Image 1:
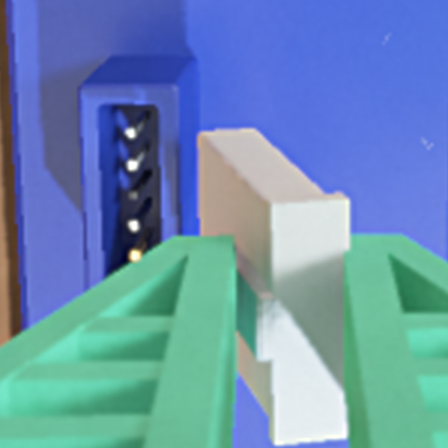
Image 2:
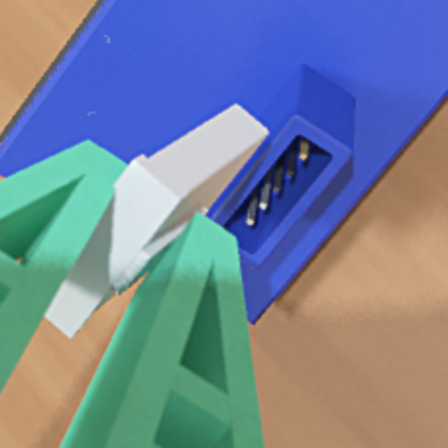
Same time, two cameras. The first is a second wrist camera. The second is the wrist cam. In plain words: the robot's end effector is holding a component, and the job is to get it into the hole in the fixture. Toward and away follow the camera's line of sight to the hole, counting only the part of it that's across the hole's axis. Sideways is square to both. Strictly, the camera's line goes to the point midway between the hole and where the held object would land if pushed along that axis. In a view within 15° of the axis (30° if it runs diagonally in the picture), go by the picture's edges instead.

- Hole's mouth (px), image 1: (130,199)
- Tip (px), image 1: (228,225)
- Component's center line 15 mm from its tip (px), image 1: (267,271)
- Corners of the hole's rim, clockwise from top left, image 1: (96,103), (158,103), (164,292), (103,291)
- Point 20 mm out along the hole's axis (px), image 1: (94,254)
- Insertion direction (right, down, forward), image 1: [0.03, -0.27, 0.96]
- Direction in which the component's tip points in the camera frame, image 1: [-0.28, -0.28, 0.92]
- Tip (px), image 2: (211,170)
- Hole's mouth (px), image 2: (275,195)
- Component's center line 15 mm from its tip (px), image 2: (160,207)
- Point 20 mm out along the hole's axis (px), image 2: (261,283)
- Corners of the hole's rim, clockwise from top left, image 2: (298,132), (335,156), (253,256), (216,233)
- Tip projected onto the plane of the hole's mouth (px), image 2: (216,149)
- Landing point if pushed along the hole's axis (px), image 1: (234,210)
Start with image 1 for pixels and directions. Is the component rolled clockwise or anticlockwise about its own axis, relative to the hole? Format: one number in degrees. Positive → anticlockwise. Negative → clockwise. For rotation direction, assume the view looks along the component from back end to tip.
0
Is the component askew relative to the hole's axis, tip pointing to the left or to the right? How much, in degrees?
17° left
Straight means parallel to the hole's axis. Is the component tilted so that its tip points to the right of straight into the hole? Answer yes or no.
no
